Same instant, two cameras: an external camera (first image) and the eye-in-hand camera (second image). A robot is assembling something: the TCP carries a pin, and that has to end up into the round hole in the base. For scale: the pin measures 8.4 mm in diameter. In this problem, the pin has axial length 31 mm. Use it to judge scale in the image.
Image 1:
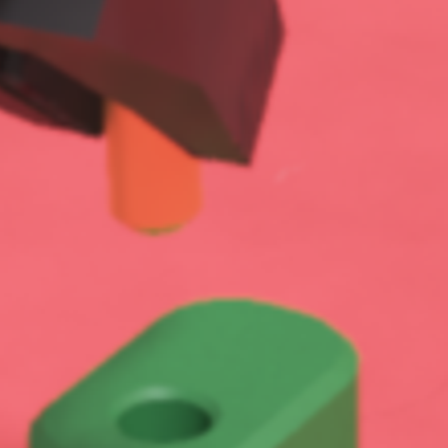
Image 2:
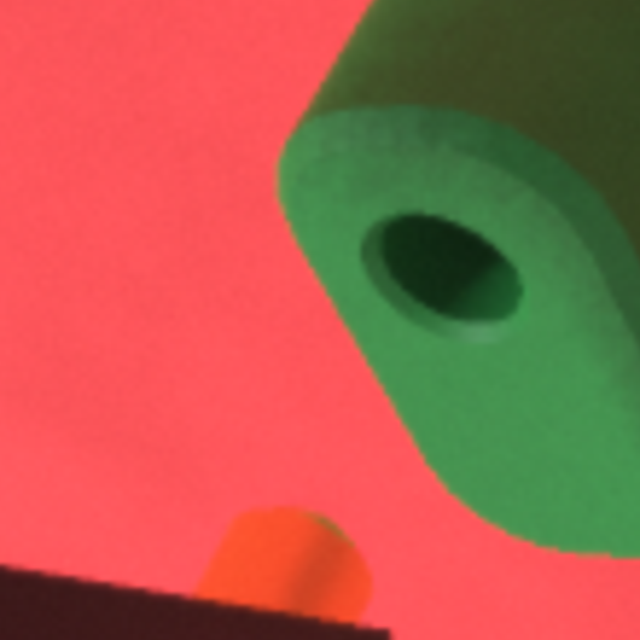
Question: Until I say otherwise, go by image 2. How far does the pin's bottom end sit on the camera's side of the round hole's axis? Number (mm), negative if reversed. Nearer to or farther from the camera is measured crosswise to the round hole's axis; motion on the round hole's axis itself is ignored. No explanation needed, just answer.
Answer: 0.4
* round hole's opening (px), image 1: [164, 414]
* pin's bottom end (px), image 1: [156, 221]
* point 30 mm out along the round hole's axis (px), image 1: [161, 114]
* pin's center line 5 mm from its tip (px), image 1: [154, 170]
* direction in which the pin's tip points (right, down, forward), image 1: [0.03, 0.94, 0.34]
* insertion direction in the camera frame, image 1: [0.00, 0.93, 0.36]
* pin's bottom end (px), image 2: [311, 541]
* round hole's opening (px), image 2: [445, 279]
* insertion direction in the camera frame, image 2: [0.44, -0.78, 0.46]
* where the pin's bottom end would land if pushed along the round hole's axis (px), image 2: [456, 281]
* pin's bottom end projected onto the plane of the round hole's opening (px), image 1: [158, 412]
